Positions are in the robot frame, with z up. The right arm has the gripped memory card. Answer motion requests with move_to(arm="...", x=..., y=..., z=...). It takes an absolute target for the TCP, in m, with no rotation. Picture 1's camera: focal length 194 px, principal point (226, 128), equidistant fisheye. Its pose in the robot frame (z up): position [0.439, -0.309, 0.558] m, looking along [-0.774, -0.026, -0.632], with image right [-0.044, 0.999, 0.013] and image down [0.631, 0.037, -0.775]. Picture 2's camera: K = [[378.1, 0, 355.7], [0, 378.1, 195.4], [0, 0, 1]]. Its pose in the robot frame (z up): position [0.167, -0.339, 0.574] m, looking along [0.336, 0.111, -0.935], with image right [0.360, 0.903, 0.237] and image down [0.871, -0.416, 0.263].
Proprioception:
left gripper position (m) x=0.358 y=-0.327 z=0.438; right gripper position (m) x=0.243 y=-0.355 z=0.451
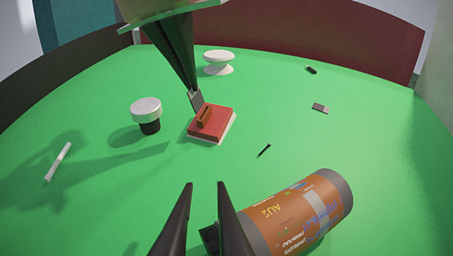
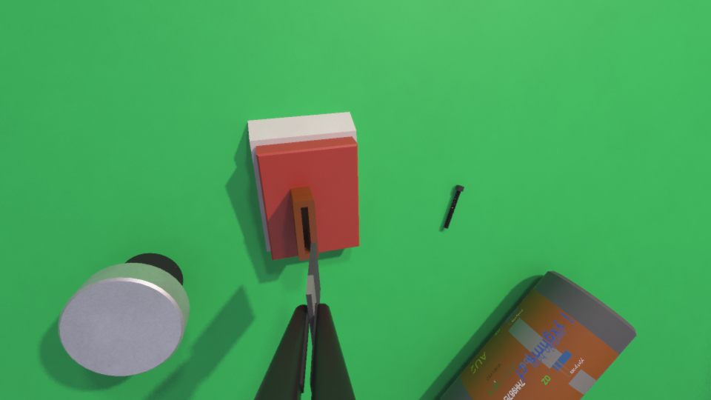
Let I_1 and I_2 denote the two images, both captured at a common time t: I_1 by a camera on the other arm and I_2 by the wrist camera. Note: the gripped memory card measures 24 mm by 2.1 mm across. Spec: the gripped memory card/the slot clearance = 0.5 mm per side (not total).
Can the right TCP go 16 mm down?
move_to(arm="right", x=0.243, y=-0.355, z=0.435)
